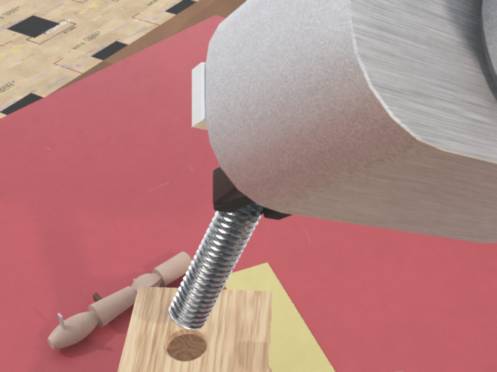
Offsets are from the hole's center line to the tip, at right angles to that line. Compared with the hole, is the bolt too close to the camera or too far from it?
Too close
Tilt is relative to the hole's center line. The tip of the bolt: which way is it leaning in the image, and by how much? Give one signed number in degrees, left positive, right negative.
26°
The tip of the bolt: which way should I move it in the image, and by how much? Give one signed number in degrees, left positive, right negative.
-26°
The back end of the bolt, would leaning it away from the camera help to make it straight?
No
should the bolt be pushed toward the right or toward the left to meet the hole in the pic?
toward the left
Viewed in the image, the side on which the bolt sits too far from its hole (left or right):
Right
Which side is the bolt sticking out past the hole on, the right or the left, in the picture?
right
